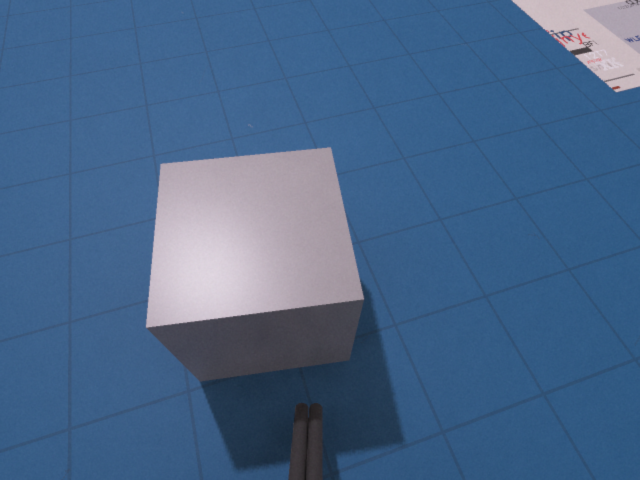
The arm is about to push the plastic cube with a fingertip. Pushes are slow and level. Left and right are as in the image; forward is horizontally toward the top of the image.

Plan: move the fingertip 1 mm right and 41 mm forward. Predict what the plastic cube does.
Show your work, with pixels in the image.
The push goes from [308, 419] to [313, 311].
In the image, it goes mostly up.
The center of mass is at [262, 269]. Projected to the push's height, it's at [268, 296].
The push's line passes right of the center of mass.
Pushing up, right of the center of mass, turns it counterclockwise.
Answer: It slides, and turns counterclockwise by about 20° (seen from above).
